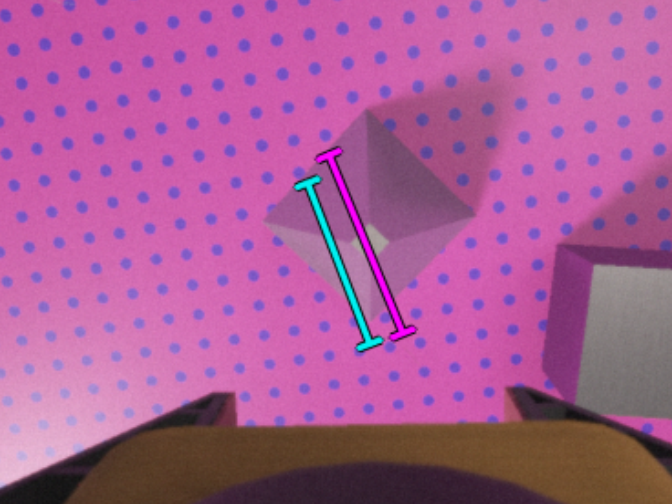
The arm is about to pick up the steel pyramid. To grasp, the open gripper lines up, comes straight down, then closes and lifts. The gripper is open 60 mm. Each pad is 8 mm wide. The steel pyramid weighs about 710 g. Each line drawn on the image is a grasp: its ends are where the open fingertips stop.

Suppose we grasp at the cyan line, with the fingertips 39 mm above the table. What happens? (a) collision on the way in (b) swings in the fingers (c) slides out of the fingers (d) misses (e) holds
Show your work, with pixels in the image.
Open fingertips: [307, 183] and [369, 343]
Way in: clear.
The fingers overlap it by 19 mm from their tips.
They meet a corner or a slope.
That's too steep for friction to hold.
Answer: c
